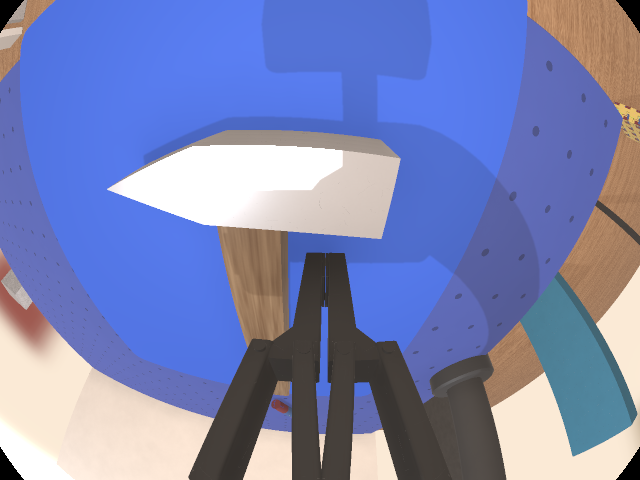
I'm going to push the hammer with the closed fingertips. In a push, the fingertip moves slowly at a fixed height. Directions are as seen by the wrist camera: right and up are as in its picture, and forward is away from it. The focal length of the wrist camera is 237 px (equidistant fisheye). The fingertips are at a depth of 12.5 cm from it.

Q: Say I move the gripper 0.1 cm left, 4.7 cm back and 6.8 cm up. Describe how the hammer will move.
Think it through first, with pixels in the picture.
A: The push goes from (325, 269) to (324, 99).
In the picture, it goes mostly up.
The center of mass is at (259, 203). Projected to the push's height, it's at (262, 198).
The push's line passes right of the center of mass.
Pushing up, right of the center of mass, turns it counterclockwise.
Answer: It slides, and turns counterclockwise by about 45° (seen from above).
